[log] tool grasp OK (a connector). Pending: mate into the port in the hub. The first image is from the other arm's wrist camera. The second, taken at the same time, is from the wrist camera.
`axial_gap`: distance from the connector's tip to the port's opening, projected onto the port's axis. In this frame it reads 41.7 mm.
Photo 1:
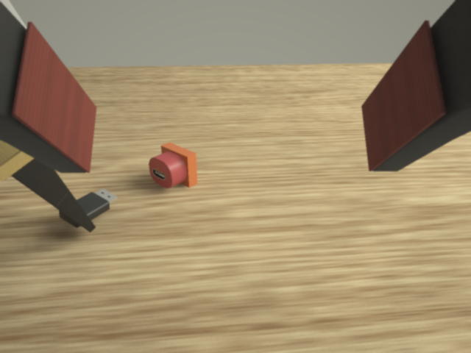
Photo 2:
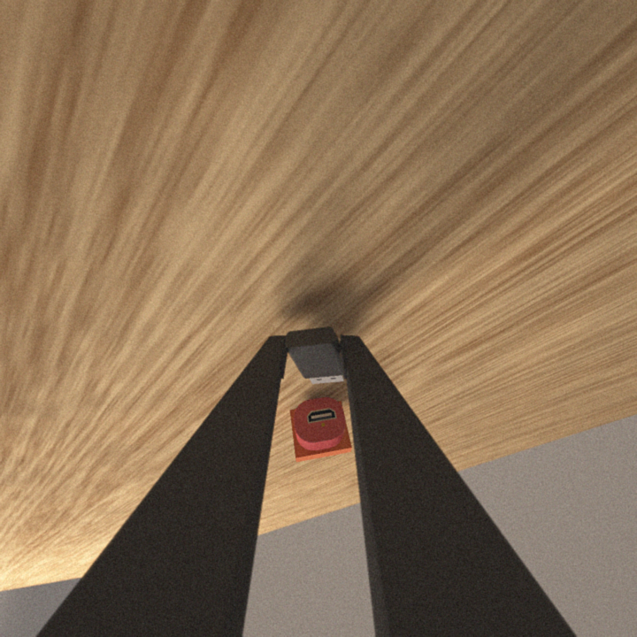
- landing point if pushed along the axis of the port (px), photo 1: (156, 174)
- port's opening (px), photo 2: (321, 415)
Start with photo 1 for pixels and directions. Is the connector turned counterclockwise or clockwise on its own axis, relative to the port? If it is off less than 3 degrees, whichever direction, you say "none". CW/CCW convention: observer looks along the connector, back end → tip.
clockwise
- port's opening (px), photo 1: (158, 174)
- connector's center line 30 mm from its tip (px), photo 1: (75, 214)
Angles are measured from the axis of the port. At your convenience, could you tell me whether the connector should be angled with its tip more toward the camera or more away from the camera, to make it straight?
Toward
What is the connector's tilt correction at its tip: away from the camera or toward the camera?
The tip needs 10.3° toward the camera.
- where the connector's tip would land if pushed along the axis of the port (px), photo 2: (327, 412)
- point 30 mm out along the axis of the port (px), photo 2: (321, 392)
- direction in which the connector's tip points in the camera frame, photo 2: [0.20, 0.55, 0.81]
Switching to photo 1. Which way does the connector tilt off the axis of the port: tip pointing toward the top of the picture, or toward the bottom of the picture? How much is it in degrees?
up, 5.0 degrees
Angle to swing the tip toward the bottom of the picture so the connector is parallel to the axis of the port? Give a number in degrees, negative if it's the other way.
5.0
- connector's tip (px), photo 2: (327, 378)
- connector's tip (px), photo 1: (110, 194)
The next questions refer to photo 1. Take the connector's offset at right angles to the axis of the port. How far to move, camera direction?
3.3 mm toward the camera.
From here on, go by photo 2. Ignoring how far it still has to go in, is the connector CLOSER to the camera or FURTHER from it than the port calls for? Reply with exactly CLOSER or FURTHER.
FURTHER
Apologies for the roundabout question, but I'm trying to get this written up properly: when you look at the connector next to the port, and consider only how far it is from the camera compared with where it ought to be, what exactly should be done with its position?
Move it closer to the camera
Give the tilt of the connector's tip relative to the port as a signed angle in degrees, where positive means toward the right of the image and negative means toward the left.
+10.9°
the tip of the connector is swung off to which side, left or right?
right
